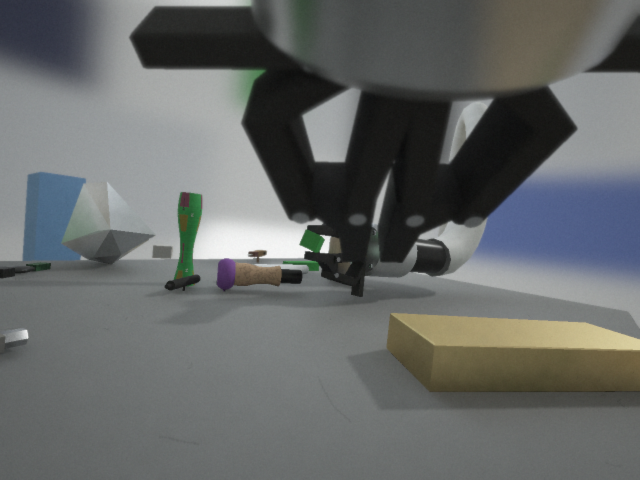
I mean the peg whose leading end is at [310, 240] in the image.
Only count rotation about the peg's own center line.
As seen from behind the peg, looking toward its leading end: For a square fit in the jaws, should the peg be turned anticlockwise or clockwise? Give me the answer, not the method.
clockwise
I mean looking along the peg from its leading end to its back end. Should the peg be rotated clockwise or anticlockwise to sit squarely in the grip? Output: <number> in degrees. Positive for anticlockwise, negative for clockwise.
18
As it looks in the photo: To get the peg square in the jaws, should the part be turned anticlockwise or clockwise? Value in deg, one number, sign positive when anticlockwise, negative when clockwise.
18
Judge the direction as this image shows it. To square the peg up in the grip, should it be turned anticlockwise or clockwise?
anticlockwise
